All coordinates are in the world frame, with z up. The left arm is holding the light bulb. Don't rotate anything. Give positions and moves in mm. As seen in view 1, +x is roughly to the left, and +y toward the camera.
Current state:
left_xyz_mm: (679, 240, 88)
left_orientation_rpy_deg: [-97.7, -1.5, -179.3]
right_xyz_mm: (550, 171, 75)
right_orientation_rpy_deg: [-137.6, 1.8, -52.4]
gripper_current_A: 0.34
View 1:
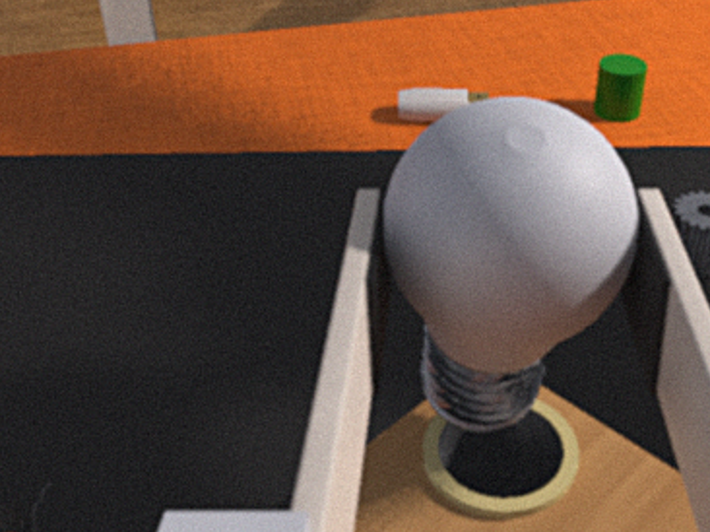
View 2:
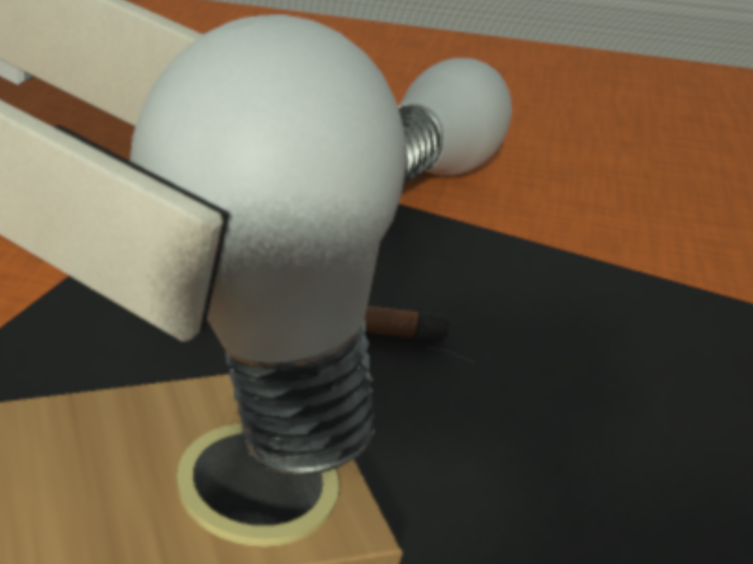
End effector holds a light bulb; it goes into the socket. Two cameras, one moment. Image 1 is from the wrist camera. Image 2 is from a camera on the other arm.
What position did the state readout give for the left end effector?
(679, 240, 88)

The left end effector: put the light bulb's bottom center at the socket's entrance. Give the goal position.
(674, 248, 76)

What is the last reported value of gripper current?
0.34 A
